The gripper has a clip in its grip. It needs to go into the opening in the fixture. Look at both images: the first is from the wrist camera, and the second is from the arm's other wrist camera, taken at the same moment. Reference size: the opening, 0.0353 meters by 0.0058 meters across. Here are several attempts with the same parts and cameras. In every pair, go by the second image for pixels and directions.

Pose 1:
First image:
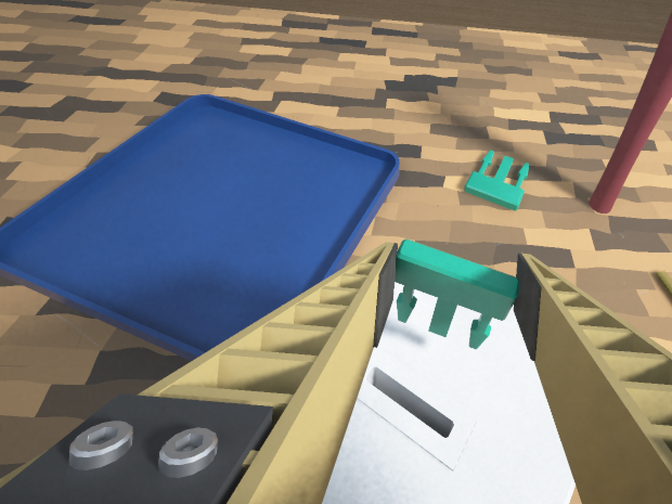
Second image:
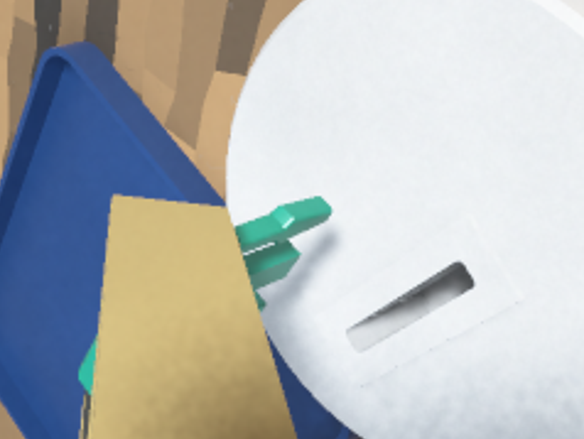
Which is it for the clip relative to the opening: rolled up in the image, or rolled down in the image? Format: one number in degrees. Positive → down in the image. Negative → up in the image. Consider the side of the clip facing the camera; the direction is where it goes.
-14
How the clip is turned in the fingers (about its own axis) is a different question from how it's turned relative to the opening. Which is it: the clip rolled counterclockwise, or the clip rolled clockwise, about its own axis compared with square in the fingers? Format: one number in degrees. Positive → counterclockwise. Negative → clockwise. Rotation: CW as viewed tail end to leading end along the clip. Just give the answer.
-13
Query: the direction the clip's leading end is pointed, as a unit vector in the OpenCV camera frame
[0.74, -0.30, 0.61]

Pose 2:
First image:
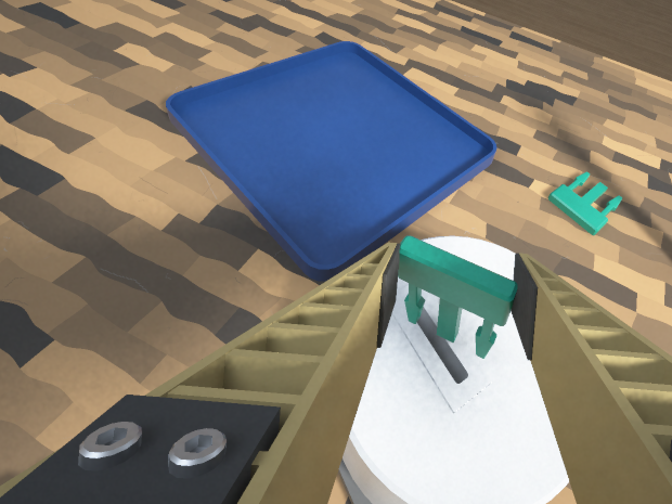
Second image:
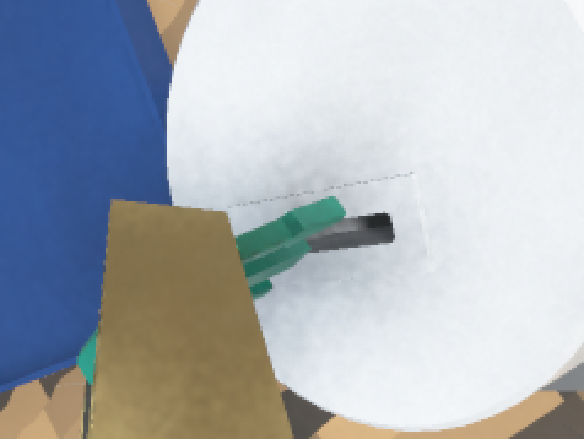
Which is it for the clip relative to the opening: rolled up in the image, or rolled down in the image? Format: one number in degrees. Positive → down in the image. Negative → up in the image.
-28
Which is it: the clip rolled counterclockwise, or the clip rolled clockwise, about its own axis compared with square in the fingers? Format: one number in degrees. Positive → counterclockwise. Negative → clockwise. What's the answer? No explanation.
-22
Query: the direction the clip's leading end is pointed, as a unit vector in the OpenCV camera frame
[0.78, -0.35, 0.53]

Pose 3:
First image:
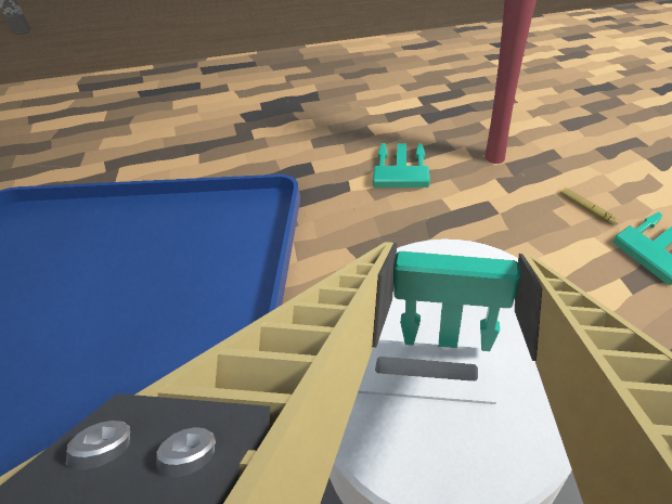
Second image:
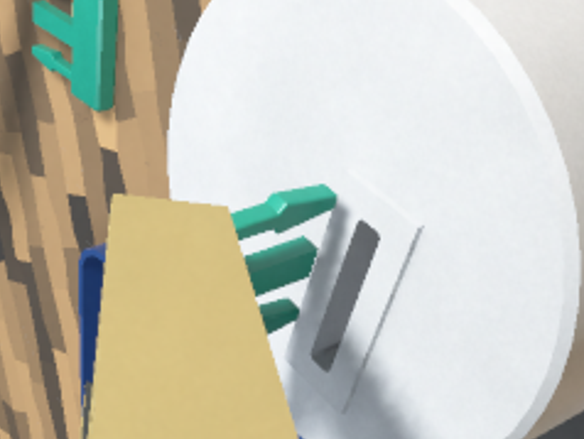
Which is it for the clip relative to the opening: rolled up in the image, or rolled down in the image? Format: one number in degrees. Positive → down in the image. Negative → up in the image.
0
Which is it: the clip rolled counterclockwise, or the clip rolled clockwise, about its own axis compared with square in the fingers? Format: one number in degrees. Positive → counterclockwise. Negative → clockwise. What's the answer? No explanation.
0
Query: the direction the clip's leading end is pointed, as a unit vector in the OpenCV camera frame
[0.82, -0.30, 0.48]
